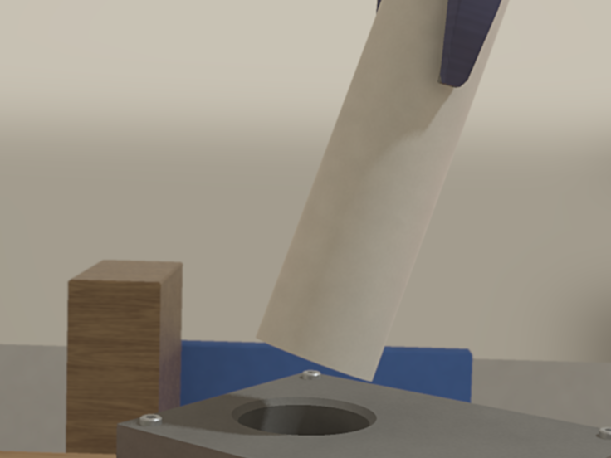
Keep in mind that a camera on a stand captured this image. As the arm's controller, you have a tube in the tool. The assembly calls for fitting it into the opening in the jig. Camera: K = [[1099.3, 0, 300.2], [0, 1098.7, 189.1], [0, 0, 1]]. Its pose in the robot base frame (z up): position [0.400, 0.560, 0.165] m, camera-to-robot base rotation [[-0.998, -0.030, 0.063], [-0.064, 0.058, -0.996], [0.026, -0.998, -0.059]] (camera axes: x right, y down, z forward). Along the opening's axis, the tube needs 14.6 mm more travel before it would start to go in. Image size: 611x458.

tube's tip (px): (313, 358)
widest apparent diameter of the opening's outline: 132 px
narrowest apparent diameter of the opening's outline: 35 px
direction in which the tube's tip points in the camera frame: [-0.35, 0.93, -0.10]
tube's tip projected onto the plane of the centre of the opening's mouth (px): (311, 419)
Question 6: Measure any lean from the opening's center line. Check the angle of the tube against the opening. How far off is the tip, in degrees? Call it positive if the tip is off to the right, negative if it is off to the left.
-19°
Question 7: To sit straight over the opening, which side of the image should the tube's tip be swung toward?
Right
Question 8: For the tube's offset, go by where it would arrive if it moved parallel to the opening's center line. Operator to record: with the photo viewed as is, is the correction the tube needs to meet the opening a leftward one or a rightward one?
Leftward
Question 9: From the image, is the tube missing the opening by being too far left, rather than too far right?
No
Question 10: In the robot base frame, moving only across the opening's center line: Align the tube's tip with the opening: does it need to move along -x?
no
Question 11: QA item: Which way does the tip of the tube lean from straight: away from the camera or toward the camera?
The tip leans 10° toward the camera.
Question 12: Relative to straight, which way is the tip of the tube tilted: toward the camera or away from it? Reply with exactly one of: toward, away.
toward
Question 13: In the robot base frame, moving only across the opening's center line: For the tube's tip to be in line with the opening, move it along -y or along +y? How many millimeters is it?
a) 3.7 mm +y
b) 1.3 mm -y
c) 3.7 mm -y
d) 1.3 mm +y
c
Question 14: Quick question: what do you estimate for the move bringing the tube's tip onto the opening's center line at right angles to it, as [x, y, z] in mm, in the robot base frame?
[2.1, -3.7, 0.0]
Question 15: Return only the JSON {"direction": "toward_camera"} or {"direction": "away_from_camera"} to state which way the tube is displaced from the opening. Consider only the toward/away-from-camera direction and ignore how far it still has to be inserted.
{"direction": "toward_camera"}
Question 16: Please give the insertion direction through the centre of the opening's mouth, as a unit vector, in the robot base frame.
[0.00, 0.00, -1.00]
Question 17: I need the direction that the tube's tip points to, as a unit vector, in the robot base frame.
[0.32, 0.17, -0.93]
